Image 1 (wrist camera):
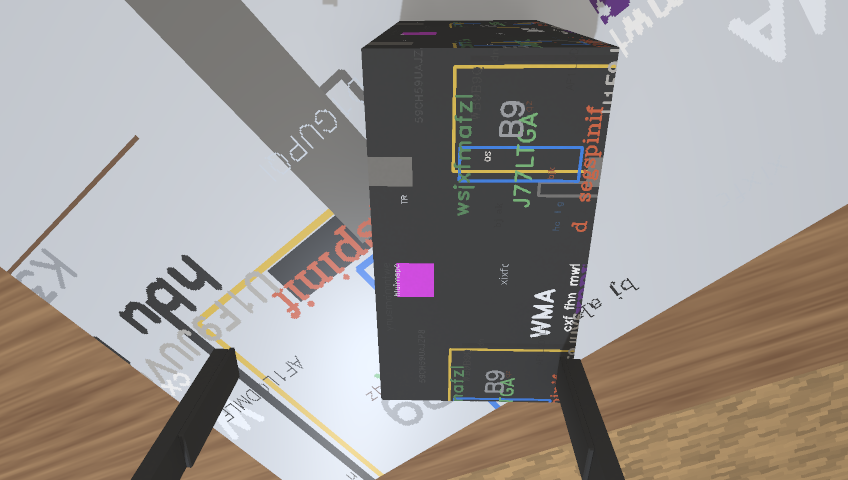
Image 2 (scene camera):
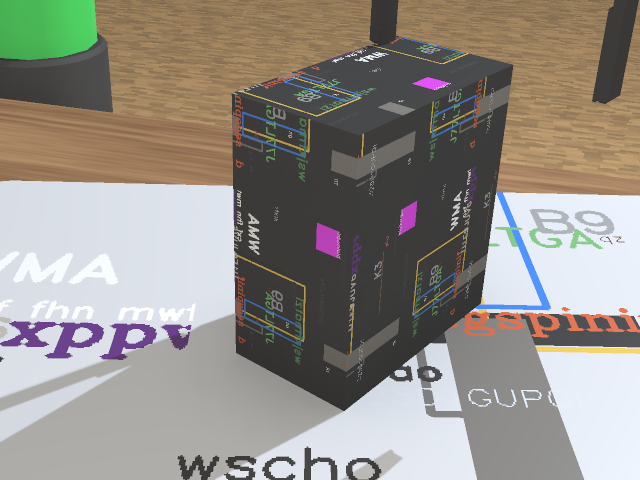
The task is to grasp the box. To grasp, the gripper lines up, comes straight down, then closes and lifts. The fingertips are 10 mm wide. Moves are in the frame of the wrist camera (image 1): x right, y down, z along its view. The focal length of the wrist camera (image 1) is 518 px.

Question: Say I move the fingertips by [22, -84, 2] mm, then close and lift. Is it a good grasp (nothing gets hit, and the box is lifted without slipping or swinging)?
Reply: Yes.

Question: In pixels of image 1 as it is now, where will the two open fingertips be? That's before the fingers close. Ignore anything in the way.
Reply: [322, 46] and [638, 50]

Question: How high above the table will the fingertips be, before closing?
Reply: 61 mm

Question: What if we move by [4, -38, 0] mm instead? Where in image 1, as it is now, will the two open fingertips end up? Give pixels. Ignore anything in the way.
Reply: [253, 216] and [573, 223]

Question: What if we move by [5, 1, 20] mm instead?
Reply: [275, 348] and [555, 356]

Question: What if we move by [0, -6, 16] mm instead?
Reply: [256, 330] and [543, 337]

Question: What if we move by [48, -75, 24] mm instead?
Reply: [418, 101] and [691, 106]
